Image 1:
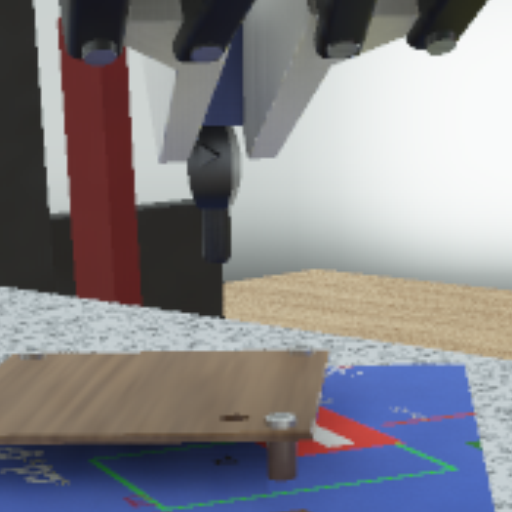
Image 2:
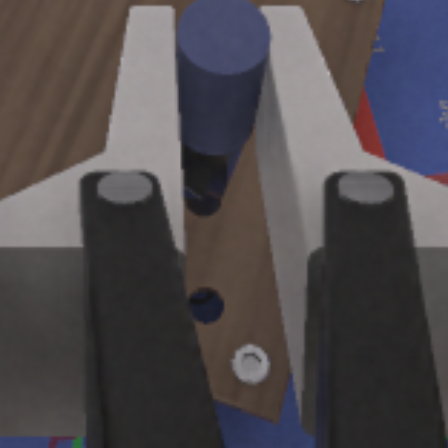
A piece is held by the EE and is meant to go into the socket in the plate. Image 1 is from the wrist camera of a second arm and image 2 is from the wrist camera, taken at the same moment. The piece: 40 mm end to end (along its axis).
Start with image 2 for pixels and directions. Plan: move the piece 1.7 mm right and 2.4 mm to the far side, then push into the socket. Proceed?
No. That move goes the wrong way. Shift the piece 1.7 mm right and 2.4 mm to the near side. Then guide it straight in.
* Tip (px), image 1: (216, 261)
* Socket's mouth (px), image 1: (234, 417)
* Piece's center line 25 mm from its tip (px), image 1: (213, 106)
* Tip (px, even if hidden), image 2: (202, 202)
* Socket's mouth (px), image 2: (205, 305)
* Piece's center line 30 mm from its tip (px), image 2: (217, 81)
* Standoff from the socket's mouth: 26.2 mm
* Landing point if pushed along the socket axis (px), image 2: (195, 286)
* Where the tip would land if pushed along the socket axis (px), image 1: (223, 415)
